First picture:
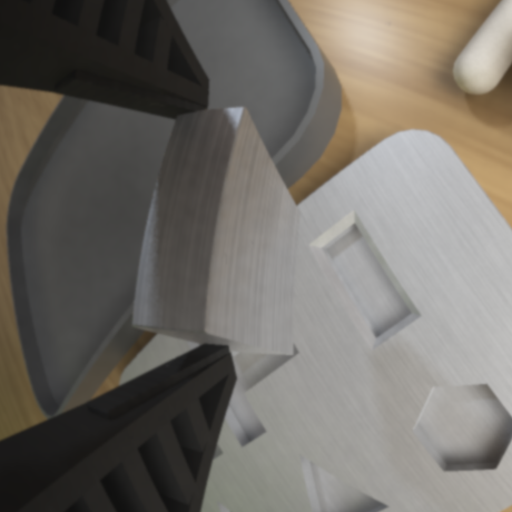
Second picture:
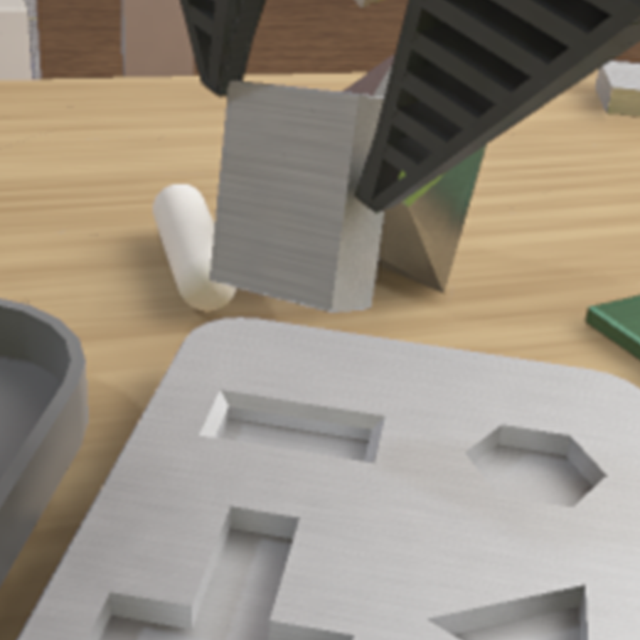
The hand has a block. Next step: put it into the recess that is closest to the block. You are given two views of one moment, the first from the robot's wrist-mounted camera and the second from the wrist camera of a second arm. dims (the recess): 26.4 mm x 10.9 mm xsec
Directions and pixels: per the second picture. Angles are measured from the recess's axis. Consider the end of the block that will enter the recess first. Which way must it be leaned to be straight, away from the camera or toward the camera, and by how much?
Away from the camera, 18.7°
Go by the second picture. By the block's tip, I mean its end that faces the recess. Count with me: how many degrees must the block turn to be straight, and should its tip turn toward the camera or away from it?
18.7 degrees, away from the camera.
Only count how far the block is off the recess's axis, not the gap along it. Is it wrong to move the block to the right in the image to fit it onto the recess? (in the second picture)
No
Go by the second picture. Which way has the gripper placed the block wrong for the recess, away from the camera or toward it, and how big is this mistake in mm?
Toward the camera, 6.0 mm.
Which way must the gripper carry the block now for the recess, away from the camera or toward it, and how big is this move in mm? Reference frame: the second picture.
Away from the camera, 6.0 mm.
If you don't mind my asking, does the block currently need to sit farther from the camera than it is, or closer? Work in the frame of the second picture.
farther
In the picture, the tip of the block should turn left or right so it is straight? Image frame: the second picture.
right
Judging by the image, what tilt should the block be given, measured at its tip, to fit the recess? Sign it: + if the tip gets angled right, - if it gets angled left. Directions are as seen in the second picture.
2.6°
